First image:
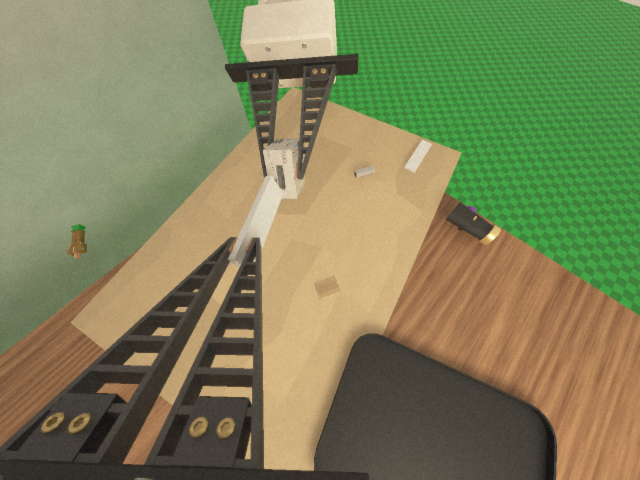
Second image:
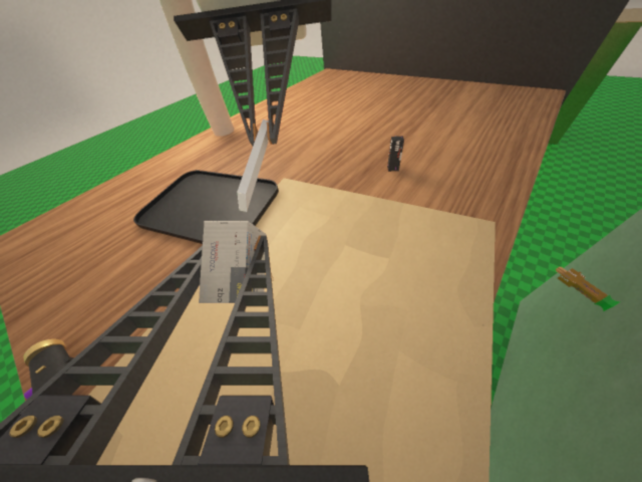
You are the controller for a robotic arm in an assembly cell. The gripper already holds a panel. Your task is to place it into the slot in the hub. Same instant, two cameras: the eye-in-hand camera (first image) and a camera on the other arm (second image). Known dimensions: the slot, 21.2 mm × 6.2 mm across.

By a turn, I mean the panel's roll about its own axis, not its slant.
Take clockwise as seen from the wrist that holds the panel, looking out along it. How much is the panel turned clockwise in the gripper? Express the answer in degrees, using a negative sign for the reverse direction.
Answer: -19.0

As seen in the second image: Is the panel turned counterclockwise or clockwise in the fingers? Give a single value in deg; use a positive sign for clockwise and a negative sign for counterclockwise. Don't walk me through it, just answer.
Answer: 19.0

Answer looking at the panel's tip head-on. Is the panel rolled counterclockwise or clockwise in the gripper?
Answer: clockwise

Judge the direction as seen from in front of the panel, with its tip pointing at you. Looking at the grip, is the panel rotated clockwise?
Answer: yes
